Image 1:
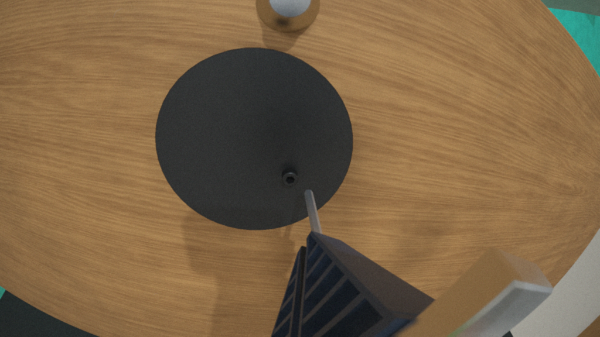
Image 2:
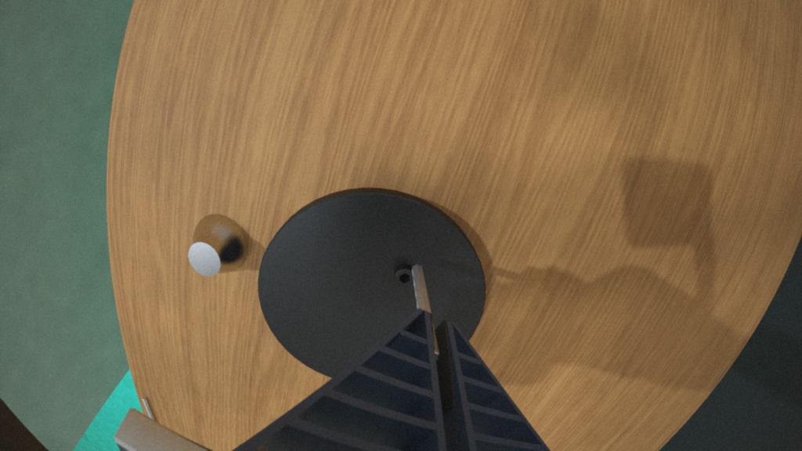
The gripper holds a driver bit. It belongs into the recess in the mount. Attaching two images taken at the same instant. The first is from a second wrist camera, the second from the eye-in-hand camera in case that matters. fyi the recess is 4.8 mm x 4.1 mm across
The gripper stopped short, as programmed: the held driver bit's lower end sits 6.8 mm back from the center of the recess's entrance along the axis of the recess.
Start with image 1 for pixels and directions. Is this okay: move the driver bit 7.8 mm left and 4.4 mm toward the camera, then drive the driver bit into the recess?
Yes. It's already straight, so go ahead.
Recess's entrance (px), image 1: (290, 180)
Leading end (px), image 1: (308, 192)
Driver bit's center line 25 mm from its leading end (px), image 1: (315, 227)
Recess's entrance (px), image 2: (404, 278)
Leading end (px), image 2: (416, 268)
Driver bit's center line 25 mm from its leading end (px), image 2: (423, 307)
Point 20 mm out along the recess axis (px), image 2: (407, 306)
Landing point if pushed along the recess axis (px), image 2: (415, 260)
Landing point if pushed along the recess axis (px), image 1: (306, 184)
